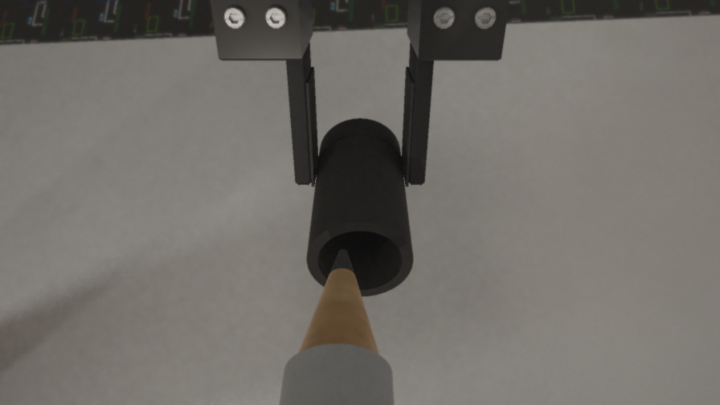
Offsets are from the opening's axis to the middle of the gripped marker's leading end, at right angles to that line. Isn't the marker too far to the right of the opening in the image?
No

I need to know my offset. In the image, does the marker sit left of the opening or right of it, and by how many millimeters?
Left of it, 3.6 mm

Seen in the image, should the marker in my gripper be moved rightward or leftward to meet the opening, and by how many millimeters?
Rightward, 3.6 mm

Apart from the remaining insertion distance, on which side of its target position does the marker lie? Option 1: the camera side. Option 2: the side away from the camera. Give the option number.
1

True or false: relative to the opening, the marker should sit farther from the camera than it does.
True
